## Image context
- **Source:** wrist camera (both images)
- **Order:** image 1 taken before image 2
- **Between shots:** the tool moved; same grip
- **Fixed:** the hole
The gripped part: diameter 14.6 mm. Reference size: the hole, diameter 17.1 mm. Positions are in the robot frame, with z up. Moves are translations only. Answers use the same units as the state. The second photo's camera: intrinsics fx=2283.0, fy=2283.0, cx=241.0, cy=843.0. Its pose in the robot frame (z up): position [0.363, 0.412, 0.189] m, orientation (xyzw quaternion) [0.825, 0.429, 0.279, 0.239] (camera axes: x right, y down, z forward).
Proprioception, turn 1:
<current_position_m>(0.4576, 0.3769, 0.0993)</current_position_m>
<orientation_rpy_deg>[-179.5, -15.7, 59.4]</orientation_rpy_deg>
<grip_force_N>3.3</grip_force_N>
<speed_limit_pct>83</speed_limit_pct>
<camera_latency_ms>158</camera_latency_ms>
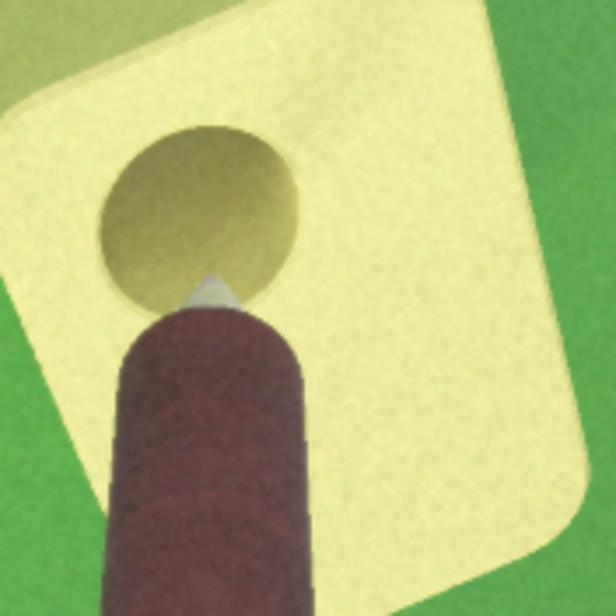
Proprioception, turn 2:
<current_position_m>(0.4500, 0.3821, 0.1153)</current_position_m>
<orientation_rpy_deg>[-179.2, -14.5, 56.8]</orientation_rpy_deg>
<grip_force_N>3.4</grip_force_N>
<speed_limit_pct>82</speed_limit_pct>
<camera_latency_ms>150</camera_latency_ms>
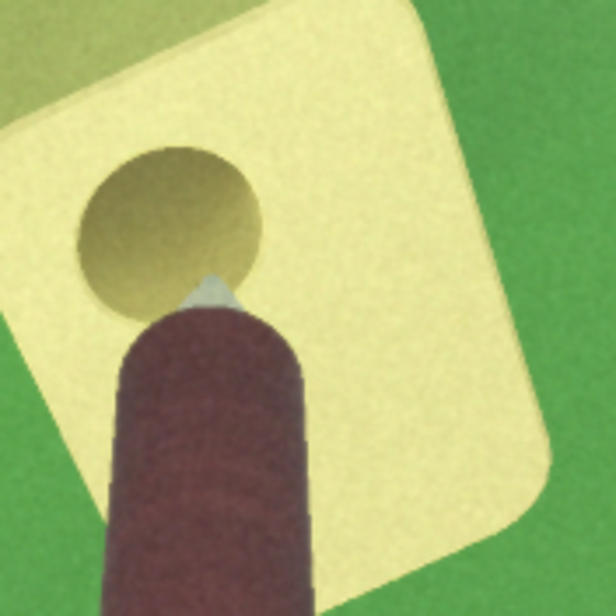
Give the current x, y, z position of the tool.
(0.4500, 0.3821, 0.1153)
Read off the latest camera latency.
150 ms
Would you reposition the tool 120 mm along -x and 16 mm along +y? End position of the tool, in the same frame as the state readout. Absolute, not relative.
(0.3300, 0.3981, 0.1153)
